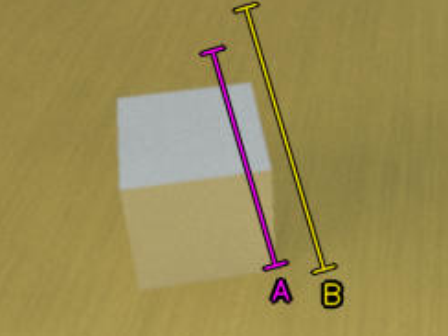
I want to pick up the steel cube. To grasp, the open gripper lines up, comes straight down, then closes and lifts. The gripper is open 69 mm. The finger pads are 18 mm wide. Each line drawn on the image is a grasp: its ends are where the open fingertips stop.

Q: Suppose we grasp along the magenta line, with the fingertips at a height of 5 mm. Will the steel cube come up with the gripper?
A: Yes
